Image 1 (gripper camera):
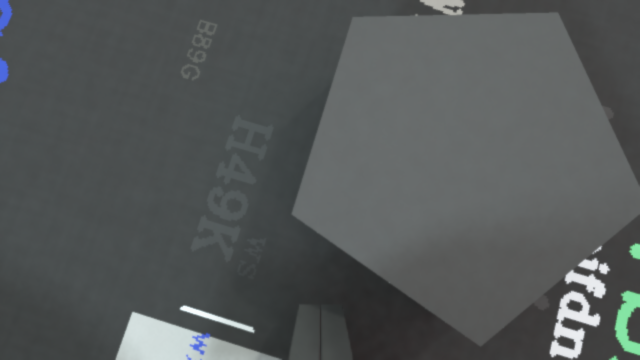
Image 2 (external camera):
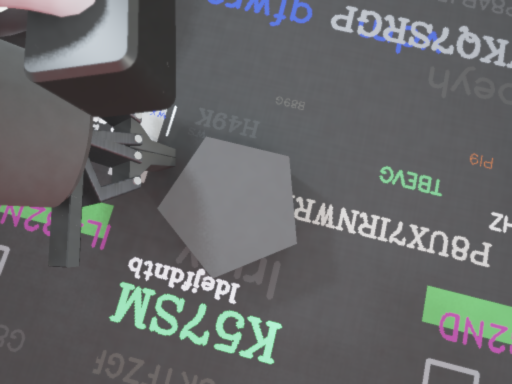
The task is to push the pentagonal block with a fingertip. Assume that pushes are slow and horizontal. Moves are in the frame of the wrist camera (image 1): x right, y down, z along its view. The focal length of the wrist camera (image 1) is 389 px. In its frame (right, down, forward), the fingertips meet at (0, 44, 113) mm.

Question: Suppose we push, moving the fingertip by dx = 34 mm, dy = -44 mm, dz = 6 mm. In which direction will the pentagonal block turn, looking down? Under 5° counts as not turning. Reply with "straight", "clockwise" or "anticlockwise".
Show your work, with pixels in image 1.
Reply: The push goes from (320, 330) to (431, 177).
In image 1, it goes mostly up.
The center of mass is at (444, 165). Projected to the push's height, it's at (435, 170).
The push's line passes through the center of mass.
Pushing up, through the center of mass, slides it with almost no turn.
Answer: straight
